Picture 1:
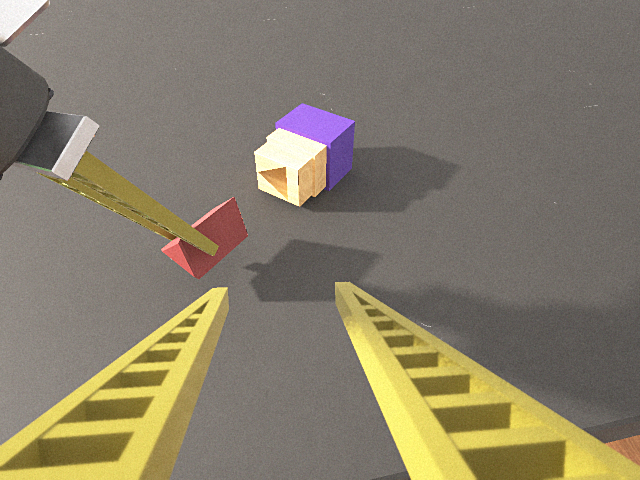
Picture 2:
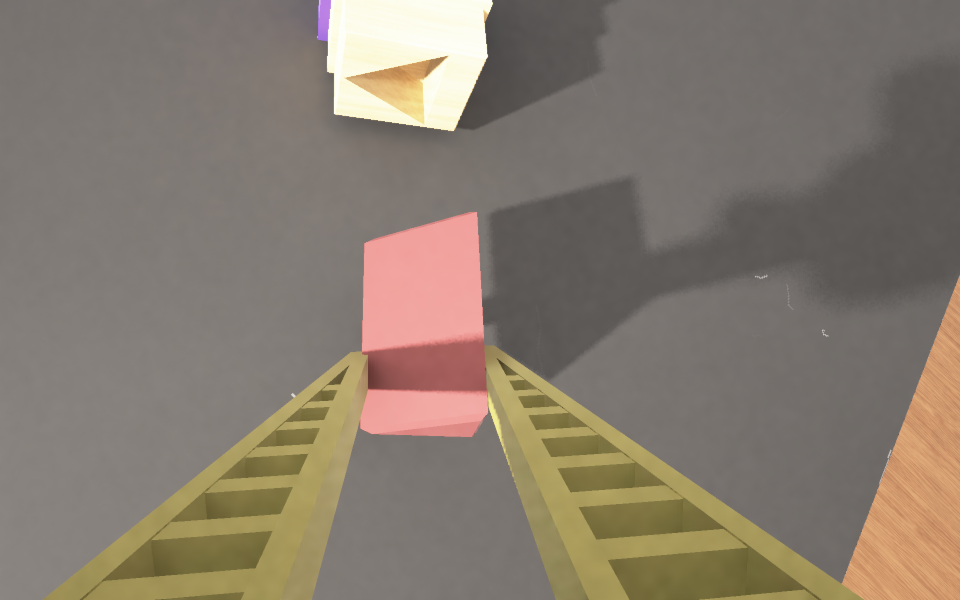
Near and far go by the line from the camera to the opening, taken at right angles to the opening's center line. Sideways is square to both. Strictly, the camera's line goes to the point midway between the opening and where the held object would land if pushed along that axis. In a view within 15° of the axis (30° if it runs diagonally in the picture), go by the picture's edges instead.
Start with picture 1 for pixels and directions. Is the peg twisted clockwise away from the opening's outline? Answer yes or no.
No
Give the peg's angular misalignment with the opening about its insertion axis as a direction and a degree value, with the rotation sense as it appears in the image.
anticlockwise 13 deg
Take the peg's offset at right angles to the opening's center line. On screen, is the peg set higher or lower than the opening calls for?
higher
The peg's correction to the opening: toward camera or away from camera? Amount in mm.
Away from camera, 9 mm.
